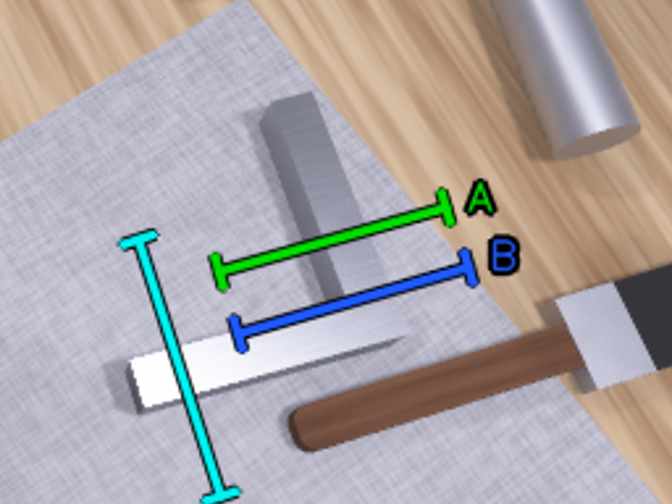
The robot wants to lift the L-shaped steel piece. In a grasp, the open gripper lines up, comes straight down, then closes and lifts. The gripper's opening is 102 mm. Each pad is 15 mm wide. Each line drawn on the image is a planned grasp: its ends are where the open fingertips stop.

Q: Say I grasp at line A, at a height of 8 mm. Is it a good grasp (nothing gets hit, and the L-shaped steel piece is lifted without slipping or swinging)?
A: Yes.
